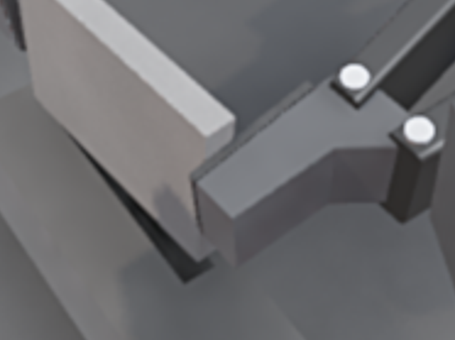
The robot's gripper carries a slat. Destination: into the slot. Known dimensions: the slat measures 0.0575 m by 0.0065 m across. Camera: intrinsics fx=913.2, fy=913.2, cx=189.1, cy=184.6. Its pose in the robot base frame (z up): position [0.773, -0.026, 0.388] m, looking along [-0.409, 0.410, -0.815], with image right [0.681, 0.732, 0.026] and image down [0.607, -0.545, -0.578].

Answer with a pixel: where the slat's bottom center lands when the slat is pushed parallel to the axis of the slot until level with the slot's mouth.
[124, 181]
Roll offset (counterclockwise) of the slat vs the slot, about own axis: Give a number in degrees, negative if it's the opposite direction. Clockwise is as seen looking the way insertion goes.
6
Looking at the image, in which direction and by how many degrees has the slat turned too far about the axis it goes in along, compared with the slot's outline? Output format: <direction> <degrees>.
counterclockwise 6
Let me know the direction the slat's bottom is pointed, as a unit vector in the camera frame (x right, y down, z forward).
[-0.03, 0.58, 0.82]
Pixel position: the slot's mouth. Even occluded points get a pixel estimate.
[125, 180]
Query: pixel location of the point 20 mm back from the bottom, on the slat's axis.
[120, 108]
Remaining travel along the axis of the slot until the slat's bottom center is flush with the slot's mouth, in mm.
5.2 mm
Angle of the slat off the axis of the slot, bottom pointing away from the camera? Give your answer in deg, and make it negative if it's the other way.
0
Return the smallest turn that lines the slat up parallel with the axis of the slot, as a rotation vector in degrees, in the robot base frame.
[0, 0, 0]
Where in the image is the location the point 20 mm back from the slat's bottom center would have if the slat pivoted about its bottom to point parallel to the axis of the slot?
[120, 108]
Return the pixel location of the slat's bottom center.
[123, 167]
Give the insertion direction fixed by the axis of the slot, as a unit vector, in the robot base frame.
[0.00, 0.00, -1.00]
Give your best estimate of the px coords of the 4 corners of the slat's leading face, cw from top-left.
[35, 98], [58, 84], [221, 245], [198, 262]
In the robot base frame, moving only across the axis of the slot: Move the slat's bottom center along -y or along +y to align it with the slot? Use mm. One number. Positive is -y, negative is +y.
-0.4
